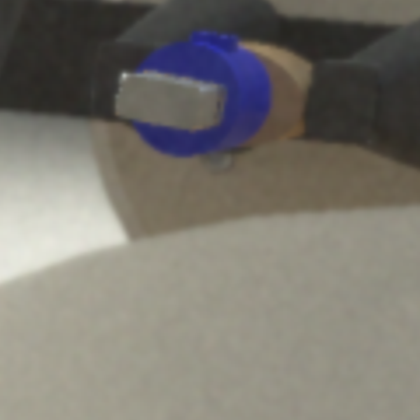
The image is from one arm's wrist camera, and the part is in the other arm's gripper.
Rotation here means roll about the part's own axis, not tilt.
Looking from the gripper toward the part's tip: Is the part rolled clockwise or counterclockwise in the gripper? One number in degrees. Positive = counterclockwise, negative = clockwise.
+5
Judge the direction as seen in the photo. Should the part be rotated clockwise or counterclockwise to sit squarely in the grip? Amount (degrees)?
5° counterclockwise
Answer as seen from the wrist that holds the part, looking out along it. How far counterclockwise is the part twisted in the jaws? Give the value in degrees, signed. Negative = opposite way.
+5
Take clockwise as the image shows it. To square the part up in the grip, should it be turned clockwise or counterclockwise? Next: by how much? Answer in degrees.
5° counterclockwise
